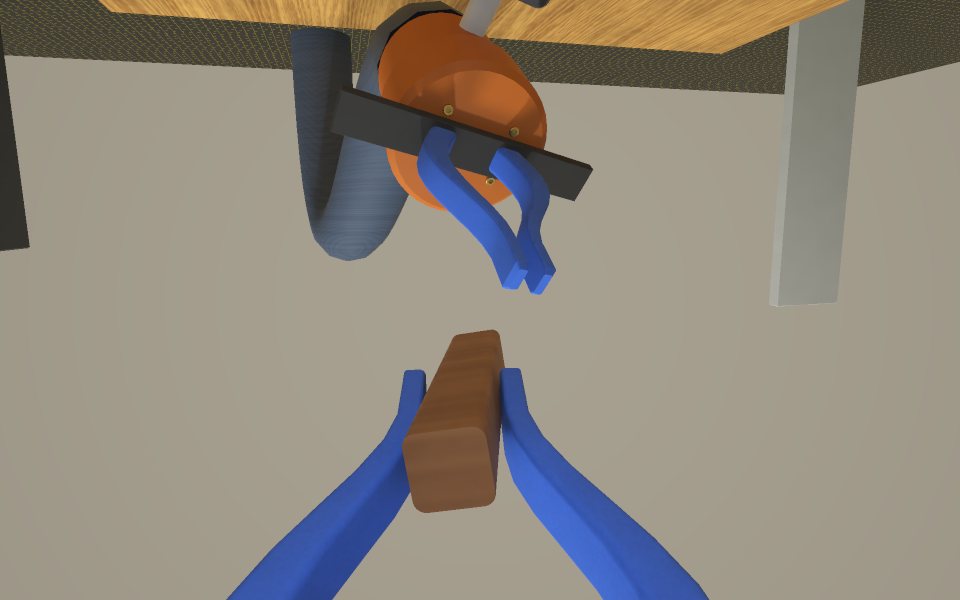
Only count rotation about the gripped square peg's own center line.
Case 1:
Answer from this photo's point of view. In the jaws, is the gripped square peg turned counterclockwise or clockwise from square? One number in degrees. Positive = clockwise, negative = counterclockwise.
-9
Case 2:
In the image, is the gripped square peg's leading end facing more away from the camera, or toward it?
Away
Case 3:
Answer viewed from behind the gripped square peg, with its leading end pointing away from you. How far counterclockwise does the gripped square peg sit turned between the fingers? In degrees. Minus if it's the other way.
9
